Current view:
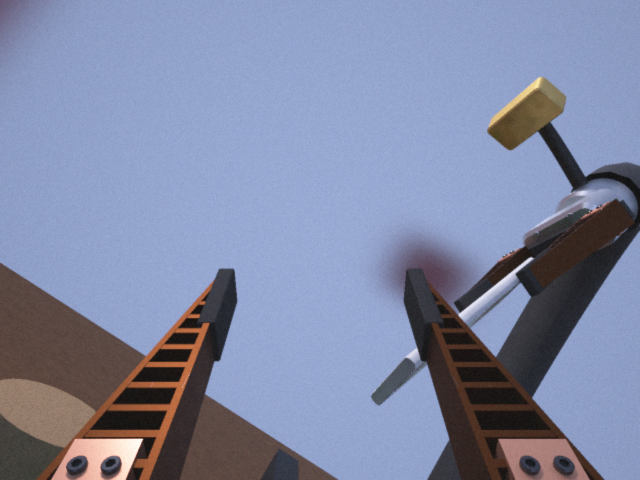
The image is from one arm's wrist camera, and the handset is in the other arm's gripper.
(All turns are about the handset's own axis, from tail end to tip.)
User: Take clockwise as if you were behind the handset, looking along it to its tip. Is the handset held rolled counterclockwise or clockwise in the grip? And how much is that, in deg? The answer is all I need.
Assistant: 16 degrees clockwise
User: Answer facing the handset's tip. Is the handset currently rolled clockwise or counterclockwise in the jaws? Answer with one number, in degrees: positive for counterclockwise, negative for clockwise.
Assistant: 16
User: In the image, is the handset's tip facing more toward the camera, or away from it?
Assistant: toward
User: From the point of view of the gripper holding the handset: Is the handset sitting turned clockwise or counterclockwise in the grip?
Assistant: clockwise
